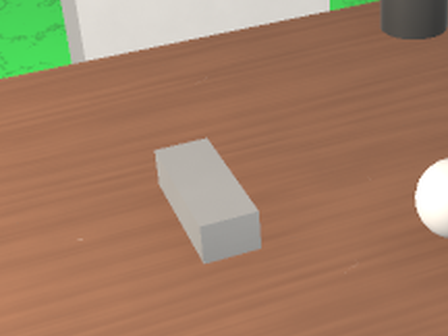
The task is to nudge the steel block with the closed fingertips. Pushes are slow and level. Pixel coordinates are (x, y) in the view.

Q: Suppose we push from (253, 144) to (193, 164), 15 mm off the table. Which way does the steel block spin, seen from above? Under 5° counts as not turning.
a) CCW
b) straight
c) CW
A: a
